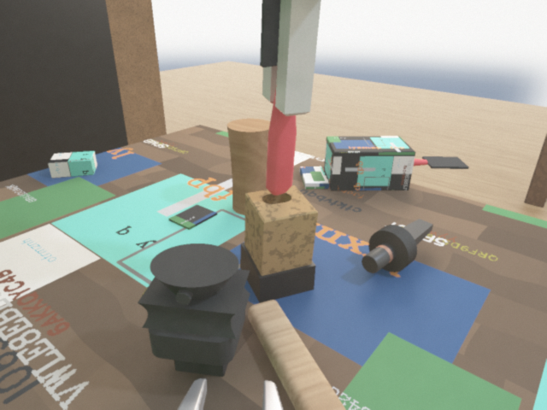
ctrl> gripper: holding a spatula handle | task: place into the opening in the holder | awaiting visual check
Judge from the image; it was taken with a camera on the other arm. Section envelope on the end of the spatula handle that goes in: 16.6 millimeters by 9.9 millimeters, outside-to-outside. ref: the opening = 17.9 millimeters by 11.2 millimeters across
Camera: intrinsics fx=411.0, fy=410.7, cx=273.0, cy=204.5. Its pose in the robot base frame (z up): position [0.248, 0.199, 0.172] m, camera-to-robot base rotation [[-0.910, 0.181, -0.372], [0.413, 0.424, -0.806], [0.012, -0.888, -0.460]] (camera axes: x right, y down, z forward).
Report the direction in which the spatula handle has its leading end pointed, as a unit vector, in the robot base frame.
[0.00, -0.09, -1.00]
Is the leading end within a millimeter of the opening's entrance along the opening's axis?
No
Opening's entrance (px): [276, 198]
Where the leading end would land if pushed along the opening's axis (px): [278, 196]
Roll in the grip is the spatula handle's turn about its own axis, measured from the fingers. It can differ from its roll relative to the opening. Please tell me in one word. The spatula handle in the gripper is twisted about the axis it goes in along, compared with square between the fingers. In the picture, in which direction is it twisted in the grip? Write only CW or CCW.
CCW
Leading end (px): [278, 191]
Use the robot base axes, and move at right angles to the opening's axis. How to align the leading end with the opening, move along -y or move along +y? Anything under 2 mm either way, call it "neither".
neither
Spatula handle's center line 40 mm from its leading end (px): [282, 126]
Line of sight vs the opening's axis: 58.6 deg
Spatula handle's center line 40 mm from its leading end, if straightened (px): [282, 126]
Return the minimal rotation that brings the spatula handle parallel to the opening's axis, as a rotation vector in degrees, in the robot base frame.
[0, 0, 0]
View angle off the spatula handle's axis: 59.5 deg
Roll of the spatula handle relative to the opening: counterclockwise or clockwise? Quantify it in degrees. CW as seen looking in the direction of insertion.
Counterclockwise, 13.6 deg
